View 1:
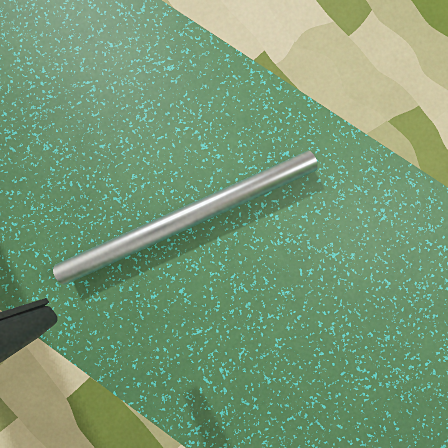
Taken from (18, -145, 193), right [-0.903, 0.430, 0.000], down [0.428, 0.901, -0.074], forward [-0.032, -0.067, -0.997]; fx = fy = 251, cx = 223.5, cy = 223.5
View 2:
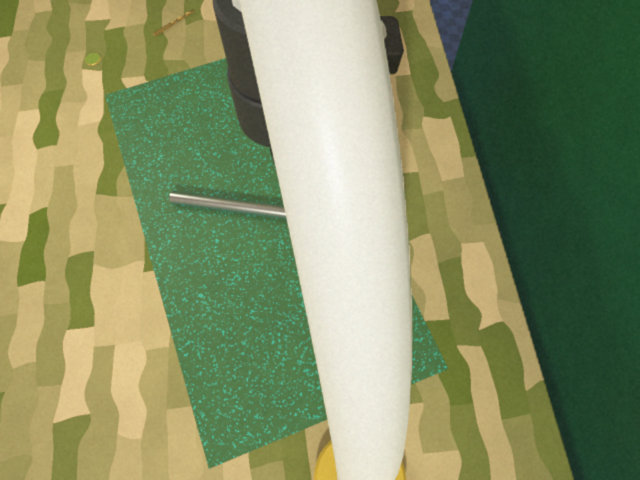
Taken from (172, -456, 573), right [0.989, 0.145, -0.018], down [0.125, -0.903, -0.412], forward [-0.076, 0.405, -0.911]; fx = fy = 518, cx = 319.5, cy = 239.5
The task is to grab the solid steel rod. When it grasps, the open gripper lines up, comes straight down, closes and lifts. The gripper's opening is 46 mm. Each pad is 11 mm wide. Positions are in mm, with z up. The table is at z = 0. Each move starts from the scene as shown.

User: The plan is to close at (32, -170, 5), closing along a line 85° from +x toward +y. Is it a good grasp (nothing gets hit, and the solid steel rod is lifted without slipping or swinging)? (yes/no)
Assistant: yes

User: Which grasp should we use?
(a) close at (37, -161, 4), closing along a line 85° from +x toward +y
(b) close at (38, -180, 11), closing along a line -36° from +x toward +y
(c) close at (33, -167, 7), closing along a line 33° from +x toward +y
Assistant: (a)

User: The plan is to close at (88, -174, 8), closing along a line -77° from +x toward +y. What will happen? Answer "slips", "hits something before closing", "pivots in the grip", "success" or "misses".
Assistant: pivots in the grip

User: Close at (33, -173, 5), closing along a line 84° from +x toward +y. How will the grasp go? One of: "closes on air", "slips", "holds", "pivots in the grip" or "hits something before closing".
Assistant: holds

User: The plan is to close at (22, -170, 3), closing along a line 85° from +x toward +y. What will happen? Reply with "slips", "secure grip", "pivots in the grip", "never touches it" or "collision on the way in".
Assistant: secure grip

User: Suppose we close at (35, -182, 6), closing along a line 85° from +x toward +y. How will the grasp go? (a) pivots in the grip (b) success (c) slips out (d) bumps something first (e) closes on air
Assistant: b

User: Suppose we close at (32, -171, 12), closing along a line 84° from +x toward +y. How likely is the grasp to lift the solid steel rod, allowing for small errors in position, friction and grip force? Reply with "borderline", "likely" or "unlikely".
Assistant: borderline

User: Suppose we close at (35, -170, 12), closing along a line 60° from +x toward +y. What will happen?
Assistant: It slips out of the fingers as they lift.

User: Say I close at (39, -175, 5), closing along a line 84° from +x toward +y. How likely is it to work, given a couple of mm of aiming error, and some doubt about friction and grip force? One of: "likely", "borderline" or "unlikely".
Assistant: likely
